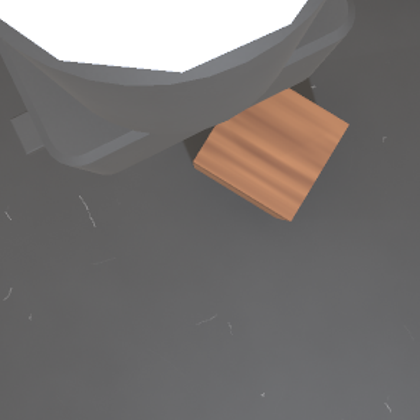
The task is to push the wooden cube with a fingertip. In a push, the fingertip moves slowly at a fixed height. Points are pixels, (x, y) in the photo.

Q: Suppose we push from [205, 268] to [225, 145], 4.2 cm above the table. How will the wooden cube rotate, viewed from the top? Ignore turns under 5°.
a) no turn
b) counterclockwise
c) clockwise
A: c
